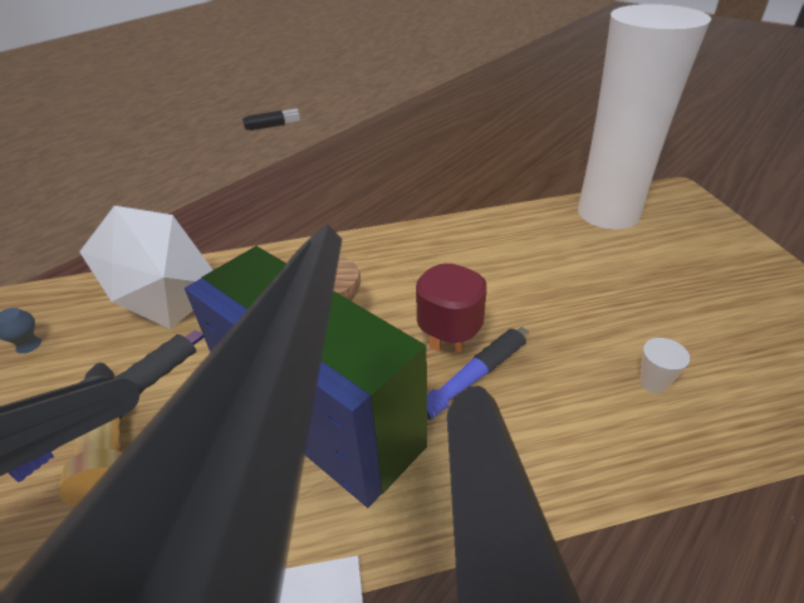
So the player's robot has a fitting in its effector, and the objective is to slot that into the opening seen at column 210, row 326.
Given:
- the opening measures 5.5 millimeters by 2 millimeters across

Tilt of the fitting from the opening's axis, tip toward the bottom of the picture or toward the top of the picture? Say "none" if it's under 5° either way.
none
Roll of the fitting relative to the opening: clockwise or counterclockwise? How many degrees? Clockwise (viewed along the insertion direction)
Hard to tell from this view: probably between 36° clockwise and 10° counterclockwise. A closer look or another angle would help.
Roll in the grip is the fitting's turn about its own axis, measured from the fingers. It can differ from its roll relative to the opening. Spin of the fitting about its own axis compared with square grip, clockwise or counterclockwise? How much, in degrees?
Can't tell exactly from this view: probably between 55° clockwise and 9° clockwise. I'd look again from closer, or from another side.
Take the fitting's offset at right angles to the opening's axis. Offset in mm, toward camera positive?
8.3 mm
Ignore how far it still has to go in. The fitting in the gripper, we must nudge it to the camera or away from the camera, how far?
Away from the camera, 8.3 mm.
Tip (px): (199, 333)
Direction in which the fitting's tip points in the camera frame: [0.55, -0.53, 0.65]
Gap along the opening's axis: 7.5 mm
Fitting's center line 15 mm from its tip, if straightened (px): (167, 354)
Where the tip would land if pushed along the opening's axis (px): (215, 323)
